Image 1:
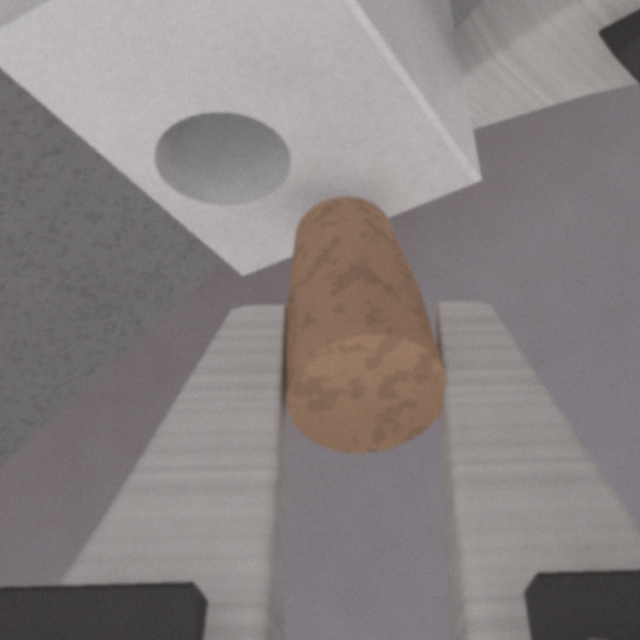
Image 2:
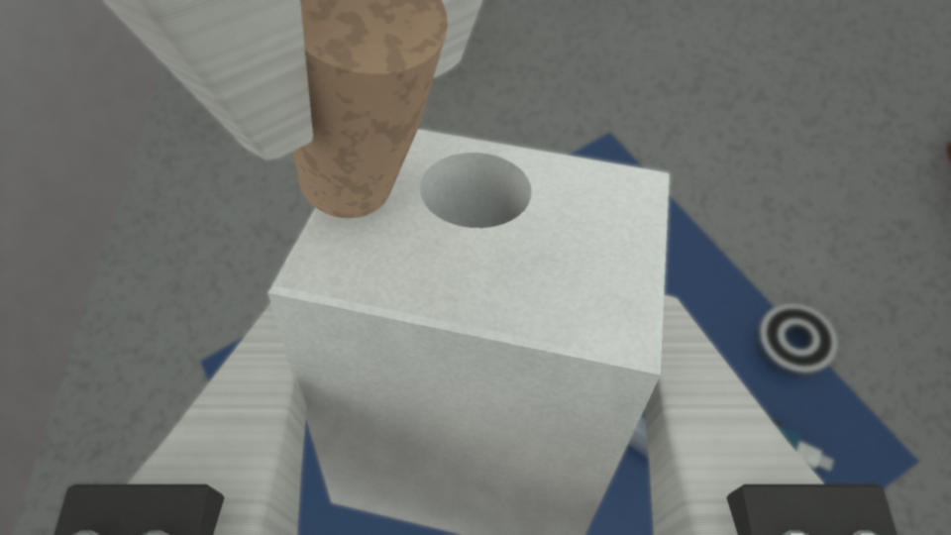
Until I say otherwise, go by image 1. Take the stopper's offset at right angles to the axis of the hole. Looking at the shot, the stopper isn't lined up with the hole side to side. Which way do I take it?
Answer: Left
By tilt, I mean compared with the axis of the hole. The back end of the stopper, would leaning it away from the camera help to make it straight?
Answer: Yes
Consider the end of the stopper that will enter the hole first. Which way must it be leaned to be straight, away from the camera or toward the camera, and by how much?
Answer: Toward the camera, 17°
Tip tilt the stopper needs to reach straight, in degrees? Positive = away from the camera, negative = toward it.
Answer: -17°
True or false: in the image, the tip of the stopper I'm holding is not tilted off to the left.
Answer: False
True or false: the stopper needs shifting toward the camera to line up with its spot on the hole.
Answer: True
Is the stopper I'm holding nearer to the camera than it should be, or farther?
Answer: It's farther than it should be.
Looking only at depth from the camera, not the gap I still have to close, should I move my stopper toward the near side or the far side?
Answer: Toward the near side.
